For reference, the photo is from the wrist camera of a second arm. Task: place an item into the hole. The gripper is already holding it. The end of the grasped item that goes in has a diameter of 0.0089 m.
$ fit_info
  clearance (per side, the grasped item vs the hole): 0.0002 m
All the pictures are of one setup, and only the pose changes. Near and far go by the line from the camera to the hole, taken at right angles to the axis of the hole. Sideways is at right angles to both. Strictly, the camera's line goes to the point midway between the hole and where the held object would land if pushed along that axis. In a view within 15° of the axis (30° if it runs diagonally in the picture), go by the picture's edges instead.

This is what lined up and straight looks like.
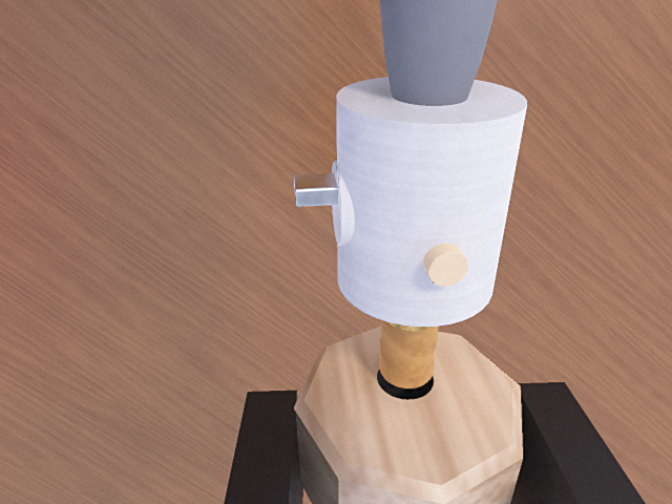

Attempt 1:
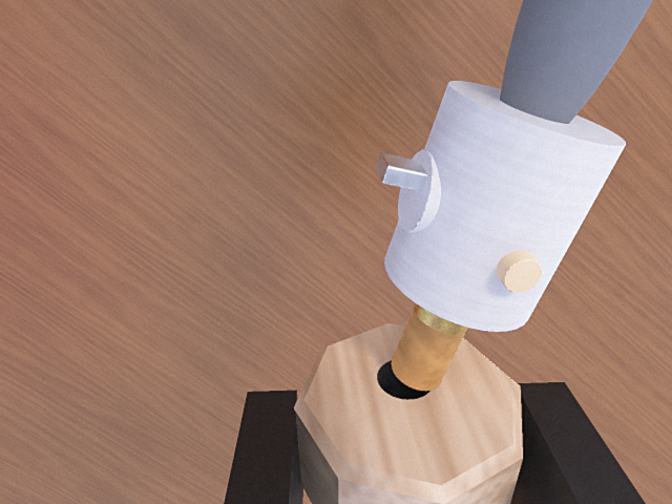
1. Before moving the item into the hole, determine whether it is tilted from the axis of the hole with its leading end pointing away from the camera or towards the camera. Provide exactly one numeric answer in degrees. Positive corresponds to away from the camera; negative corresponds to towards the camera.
-5

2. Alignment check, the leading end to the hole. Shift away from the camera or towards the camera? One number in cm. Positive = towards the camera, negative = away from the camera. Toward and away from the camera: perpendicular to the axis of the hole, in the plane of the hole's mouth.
0.04

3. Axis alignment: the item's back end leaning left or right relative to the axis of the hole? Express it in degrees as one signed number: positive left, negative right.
-15

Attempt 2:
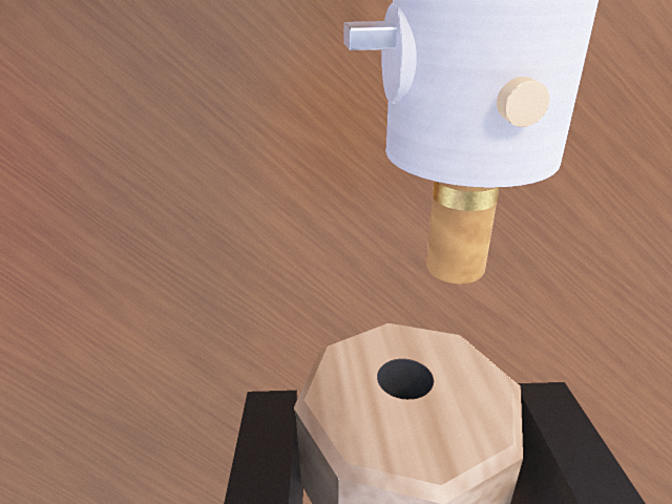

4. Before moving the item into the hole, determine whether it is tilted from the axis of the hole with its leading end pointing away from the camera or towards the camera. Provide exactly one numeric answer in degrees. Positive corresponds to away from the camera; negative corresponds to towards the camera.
0

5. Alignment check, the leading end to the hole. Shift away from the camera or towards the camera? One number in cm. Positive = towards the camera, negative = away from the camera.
0.43

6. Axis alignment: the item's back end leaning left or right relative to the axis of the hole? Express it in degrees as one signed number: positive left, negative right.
0

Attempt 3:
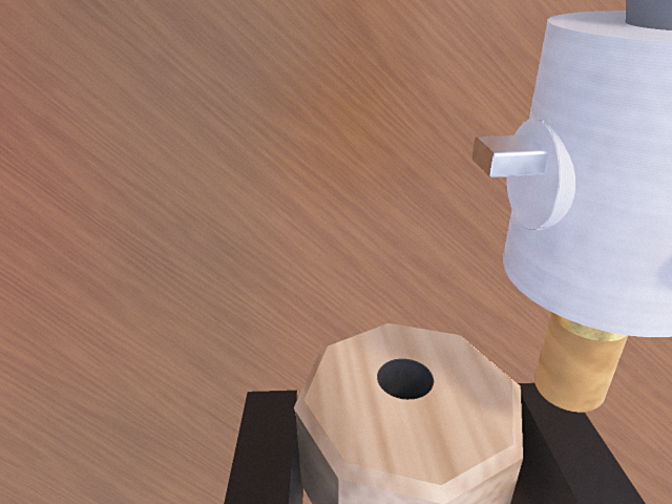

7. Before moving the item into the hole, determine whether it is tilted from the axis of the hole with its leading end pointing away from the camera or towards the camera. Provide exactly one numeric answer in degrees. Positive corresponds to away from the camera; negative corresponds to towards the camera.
0

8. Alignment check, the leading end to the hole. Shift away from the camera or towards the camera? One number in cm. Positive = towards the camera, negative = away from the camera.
-0.57

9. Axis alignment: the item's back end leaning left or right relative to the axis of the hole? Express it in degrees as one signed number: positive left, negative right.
0

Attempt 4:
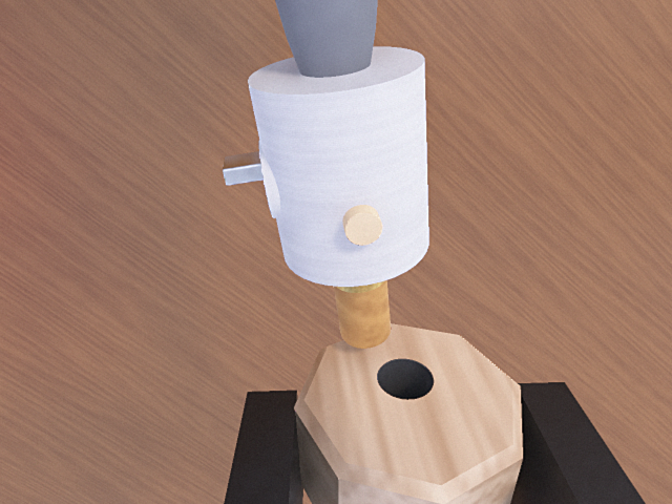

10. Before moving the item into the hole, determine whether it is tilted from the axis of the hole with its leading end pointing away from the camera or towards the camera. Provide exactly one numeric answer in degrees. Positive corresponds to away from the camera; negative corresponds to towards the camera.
2

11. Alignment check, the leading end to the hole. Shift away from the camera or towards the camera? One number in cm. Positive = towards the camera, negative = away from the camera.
0.59

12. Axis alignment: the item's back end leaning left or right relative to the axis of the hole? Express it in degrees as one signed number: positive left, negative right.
6

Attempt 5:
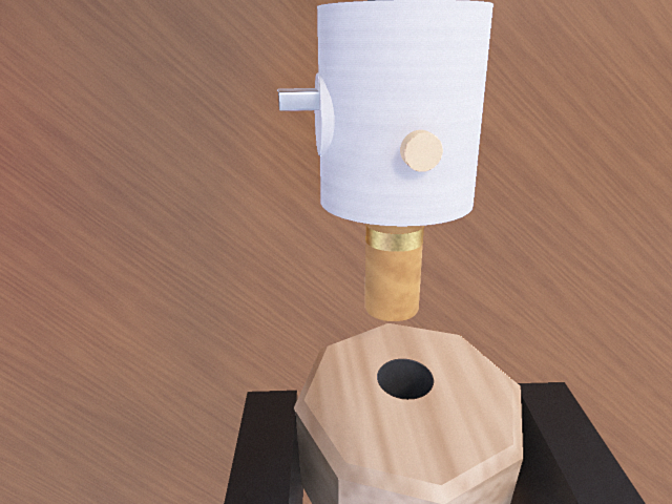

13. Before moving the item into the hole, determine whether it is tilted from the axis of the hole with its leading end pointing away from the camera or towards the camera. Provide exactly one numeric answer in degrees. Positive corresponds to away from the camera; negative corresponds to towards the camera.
-8

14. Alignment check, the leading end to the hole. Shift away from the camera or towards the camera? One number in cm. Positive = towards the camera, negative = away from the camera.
0.41

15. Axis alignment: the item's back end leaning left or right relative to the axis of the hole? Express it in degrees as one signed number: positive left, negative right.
1

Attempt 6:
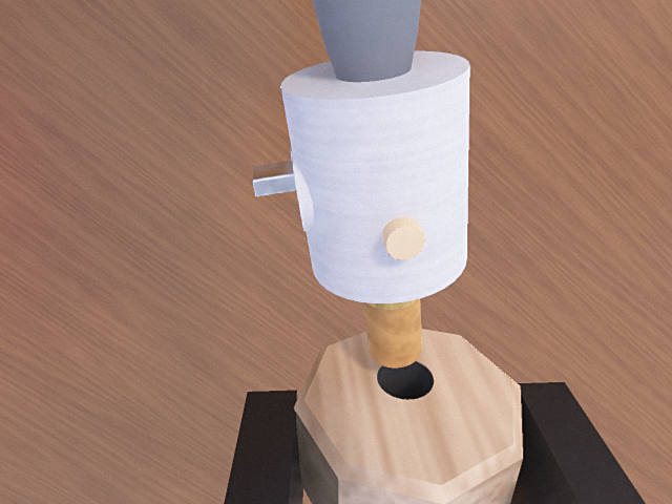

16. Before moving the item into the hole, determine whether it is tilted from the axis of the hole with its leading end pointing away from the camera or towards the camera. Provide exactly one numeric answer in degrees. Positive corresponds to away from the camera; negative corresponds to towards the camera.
1

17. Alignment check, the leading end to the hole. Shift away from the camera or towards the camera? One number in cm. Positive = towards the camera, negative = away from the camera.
0.15

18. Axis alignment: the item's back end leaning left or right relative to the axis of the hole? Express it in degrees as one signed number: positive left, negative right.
6

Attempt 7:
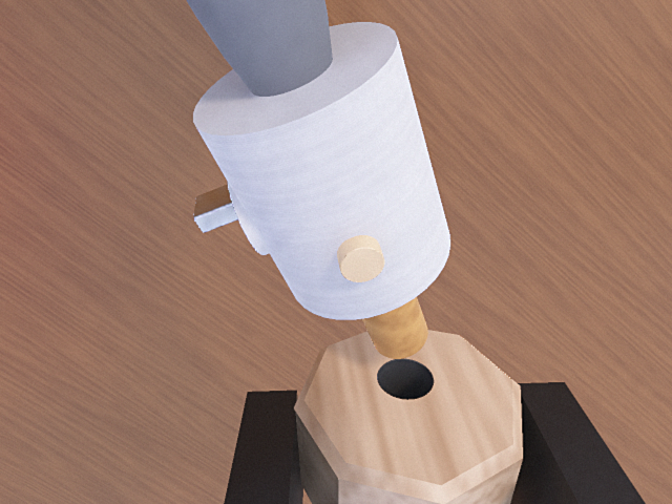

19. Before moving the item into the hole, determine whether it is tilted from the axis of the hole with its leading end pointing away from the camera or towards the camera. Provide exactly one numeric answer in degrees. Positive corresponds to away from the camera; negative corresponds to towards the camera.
13

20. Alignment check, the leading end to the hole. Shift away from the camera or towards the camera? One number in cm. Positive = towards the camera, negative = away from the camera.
-0.07

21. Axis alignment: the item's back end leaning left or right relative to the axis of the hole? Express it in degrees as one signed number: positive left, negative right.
17
